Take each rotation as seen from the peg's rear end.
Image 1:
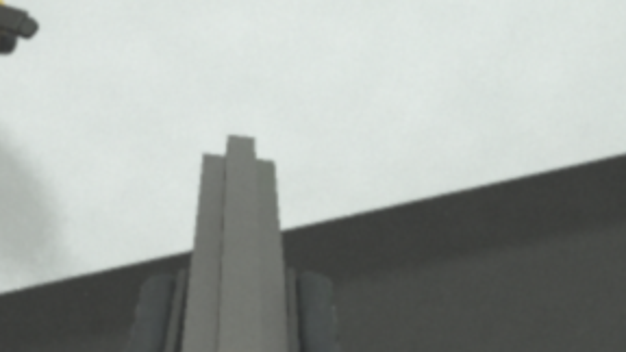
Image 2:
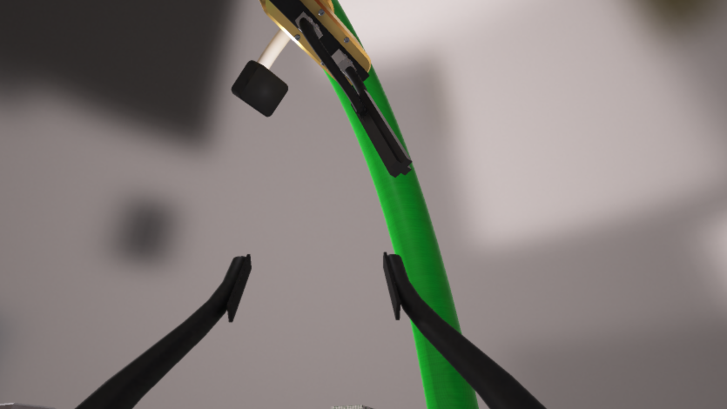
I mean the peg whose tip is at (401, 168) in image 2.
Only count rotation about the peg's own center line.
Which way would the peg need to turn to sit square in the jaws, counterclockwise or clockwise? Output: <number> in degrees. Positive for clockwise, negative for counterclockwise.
-8
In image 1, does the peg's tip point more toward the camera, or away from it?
Away
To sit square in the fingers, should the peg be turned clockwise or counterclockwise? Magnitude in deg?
8 degrees counterclockwise
